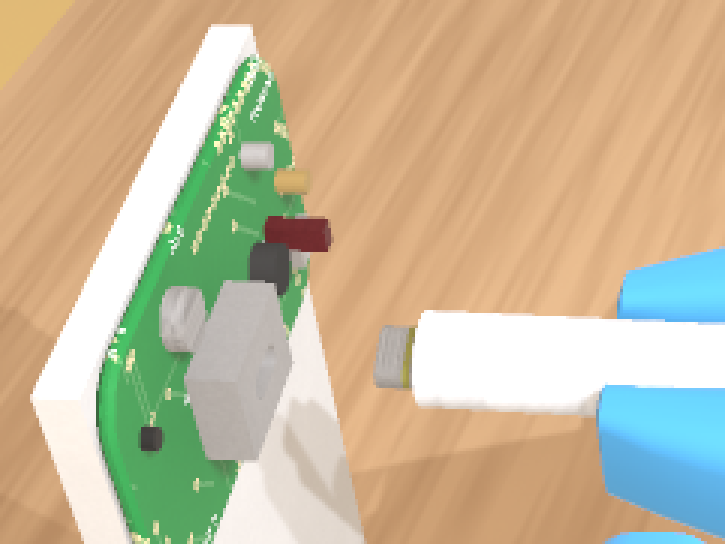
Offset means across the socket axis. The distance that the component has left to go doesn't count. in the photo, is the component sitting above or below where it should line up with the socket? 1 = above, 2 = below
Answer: 1
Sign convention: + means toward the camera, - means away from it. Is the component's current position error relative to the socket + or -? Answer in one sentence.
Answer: The error is -.
